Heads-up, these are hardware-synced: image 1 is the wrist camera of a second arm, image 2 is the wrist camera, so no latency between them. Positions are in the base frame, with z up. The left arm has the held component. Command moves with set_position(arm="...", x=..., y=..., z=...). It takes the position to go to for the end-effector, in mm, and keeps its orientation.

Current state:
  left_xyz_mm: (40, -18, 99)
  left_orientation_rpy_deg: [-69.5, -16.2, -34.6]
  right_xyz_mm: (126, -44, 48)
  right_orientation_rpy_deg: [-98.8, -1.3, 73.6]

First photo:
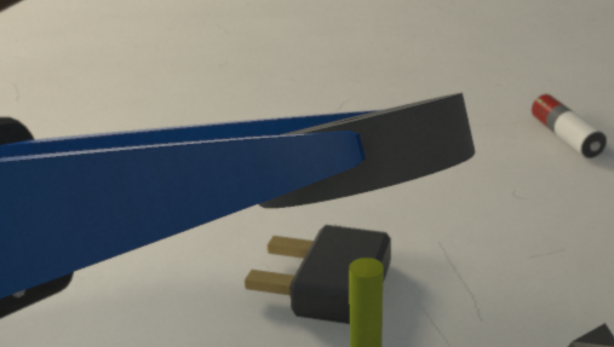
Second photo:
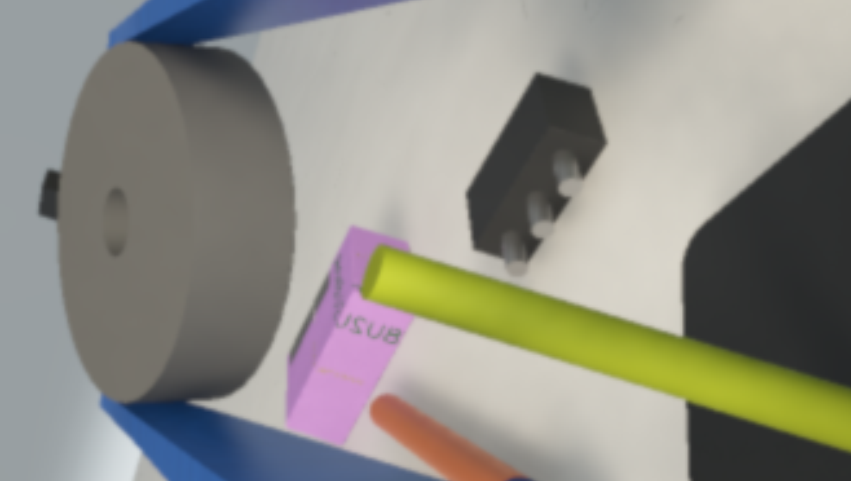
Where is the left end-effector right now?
(40, -18, 99)
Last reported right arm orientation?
[-98.8, -1.3, 73.6]
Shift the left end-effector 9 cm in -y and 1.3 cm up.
set_position(arm="left", x=40, y=-108, z=112)
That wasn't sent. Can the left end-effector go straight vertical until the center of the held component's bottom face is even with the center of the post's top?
set_position(arm="left", x=40, y=-18, z=79)
